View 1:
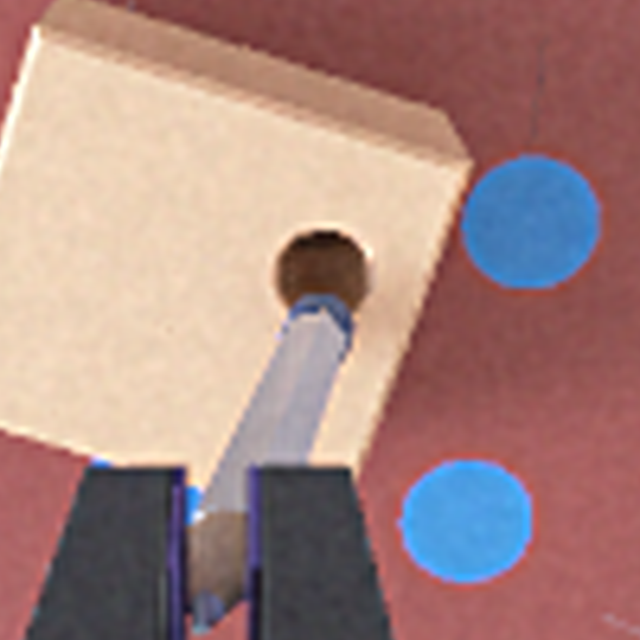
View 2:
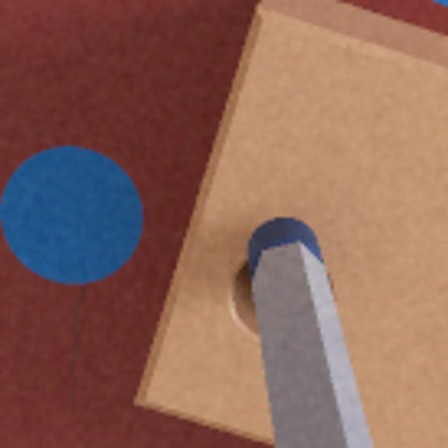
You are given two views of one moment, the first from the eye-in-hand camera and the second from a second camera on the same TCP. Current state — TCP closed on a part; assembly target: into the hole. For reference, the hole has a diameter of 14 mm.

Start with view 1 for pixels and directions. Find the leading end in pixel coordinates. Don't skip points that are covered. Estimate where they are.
[321, 325]

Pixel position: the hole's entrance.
[324, 276]

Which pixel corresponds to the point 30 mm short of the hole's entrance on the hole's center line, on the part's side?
[333, 348]

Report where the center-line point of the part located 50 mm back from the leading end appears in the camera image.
[279, 429]

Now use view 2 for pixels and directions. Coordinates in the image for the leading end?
[282, 248]

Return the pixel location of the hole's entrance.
[280, 296]

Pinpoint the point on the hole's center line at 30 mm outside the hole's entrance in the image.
[264, 365]

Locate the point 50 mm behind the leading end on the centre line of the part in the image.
[314, 403]

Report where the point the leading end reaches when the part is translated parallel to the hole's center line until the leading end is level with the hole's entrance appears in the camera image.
[283, 246]

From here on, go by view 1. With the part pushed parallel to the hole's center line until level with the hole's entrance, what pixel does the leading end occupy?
[320, 323]

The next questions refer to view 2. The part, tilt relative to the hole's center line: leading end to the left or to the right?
left

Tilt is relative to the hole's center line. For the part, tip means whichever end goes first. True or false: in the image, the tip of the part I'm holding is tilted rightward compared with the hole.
False

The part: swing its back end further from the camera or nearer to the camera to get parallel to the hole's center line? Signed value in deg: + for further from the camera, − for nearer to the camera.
-3

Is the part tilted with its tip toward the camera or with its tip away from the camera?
It's tilted 3° with its tip toward the camera.

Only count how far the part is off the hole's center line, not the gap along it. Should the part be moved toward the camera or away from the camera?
away from the camera

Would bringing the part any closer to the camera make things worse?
Yes

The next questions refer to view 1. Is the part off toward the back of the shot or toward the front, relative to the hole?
Toward the back

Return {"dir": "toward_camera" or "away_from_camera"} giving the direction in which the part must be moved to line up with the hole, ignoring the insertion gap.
{"dir": "toward_camera"}

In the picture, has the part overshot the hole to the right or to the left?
It has overshot to the left.

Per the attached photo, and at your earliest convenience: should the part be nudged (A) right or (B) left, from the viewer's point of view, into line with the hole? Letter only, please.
A
